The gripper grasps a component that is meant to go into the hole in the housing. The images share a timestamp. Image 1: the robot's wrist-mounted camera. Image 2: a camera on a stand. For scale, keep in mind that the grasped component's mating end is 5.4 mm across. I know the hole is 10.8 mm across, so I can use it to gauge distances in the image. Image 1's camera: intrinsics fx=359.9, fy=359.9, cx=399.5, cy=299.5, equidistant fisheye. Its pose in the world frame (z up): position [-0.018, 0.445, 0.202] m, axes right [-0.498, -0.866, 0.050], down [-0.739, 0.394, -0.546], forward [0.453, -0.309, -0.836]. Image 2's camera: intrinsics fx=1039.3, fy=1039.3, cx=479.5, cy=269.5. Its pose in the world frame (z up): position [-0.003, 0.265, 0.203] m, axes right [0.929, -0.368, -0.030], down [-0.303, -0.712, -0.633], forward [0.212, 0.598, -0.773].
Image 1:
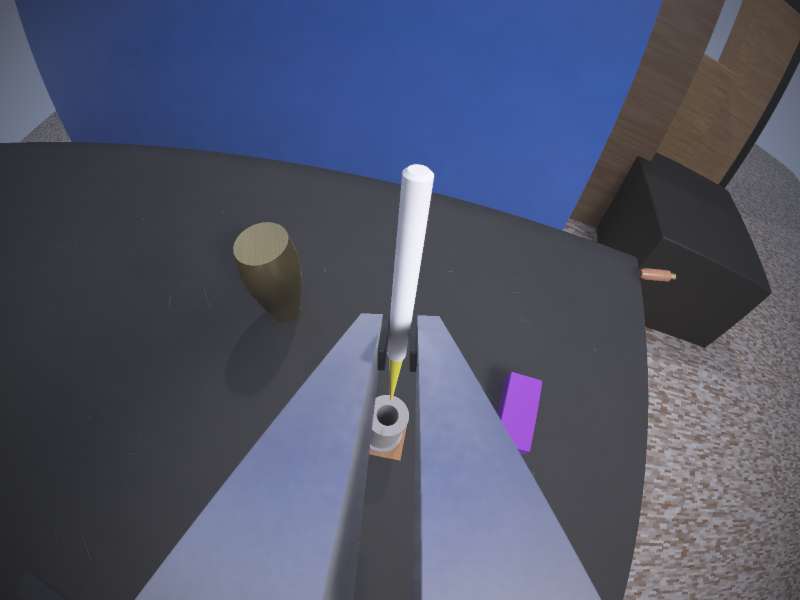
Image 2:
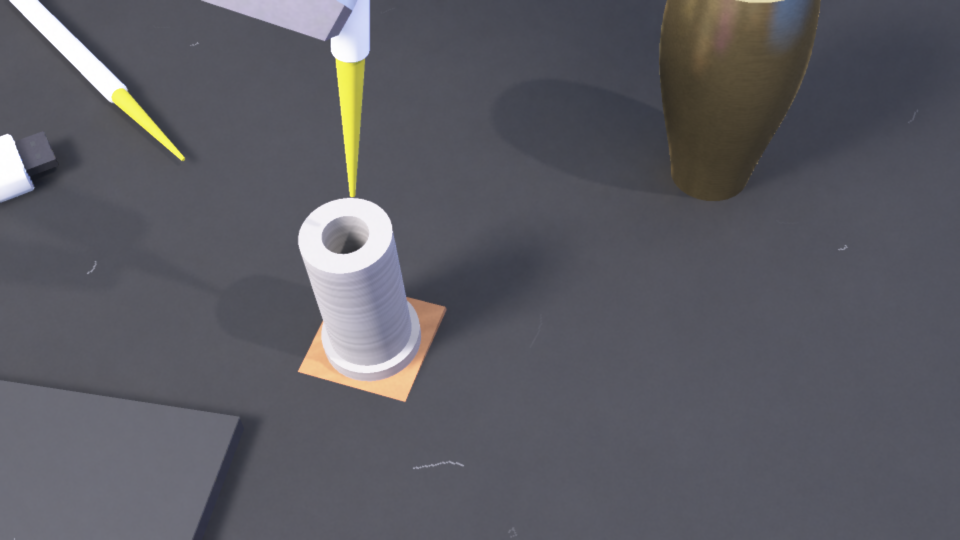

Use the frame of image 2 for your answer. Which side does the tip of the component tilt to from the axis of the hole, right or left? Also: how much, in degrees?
Left, 8.2°
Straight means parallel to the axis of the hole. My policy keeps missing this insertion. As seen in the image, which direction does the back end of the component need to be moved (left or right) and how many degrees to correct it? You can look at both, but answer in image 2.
Left, 8.2 degrees
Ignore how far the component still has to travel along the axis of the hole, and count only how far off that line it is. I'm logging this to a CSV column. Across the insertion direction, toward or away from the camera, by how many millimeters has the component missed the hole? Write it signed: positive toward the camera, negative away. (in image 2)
1.7
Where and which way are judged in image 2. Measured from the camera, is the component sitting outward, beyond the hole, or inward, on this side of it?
Inward
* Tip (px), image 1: (391,399)
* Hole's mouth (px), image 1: (387,415)
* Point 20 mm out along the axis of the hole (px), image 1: (391,404)
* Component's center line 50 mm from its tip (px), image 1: (398,337)
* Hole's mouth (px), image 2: (345,234)
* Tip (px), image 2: (352,195)
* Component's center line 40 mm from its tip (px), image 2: (350,49)
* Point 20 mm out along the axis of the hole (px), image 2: (329,176)
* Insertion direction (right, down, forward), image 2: [0.05, 0.58, 0.82]
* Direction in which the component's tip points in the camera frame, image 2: [-0.09, 0.60, 0.79]
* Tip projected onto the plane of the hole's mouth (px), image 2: (362,236)
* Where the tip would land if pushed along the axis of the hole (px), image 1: (388,407)
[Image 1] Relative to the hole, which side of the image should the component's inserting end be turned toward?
Left
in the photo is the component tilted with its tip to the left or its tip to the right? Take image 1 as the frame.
right
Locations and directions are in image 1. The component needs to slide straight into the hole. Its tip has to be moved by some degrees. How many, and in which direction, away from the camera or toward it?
6.4 degrees, away from the camera.
